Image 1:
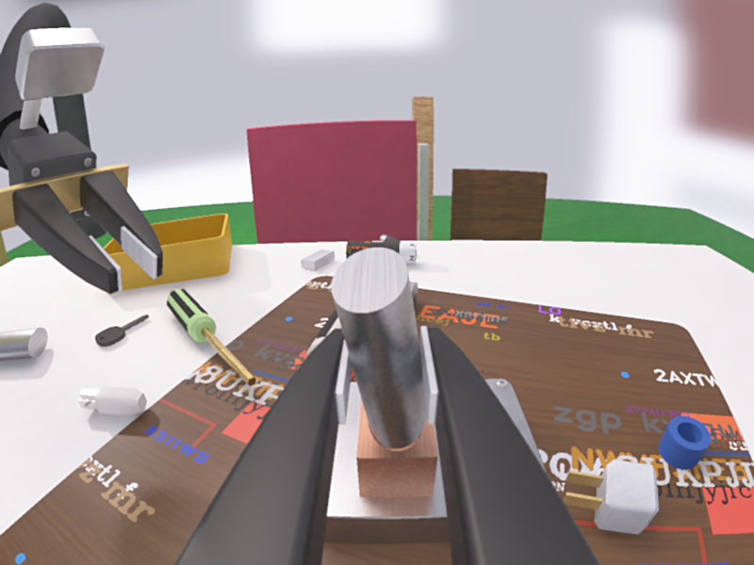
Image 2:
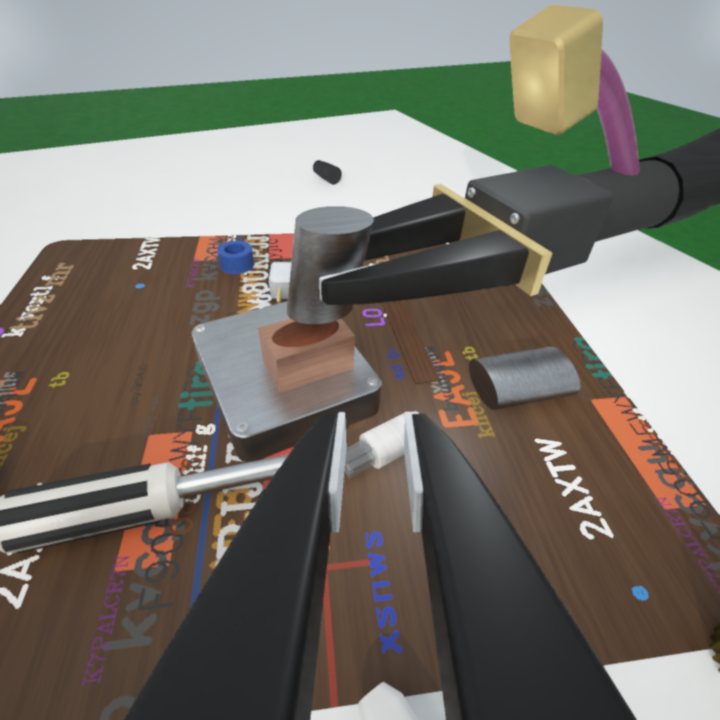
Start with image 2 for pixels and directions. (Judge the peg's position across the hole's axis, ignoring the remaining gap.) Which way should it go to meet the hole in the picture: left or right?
Left
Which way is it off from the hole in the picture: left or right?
Right
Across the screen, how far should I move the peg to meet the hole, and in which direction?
8 mm to the left
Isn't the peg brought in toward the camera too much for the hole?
No
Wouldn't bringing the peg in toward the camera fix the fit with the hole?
Yes
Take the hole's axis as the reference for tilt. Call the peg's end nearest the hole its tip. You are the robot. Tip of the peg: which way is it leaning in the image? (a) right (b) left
b
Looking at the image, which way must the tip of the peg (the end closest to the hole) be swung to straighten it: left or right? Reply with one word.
right
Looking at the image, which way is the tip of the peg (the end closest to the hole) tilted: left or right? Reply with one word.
left
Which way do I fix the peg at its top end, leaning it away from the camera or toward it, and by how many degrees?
Away from the camera, 6°
